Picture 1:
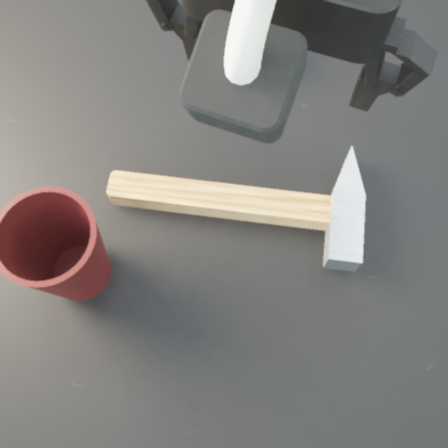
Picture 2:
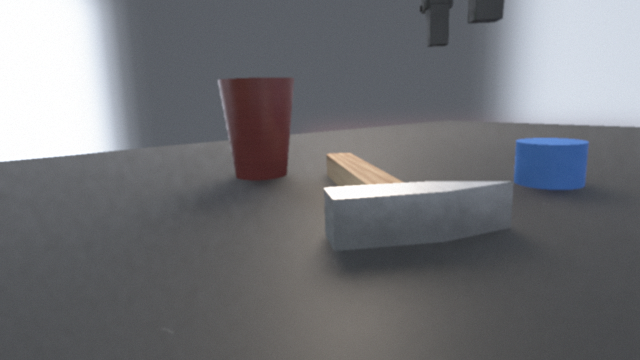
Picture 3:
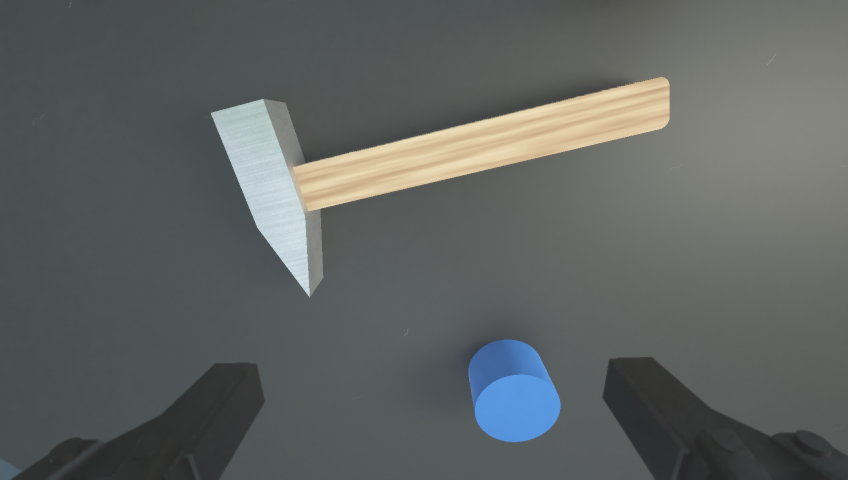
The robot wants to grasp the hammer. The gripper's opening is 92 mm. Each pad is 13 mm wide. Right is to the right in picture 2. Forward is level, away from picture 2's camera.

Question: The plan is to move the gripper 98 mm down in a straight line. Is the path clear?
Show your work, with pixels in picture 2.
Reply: Path of the gripper's tip: [456, 35] to [451, 199]
Height above the table: 98 mm to 0 mm
After 76 mm, a finger hits the hammer at [470, 181].
Answer: No
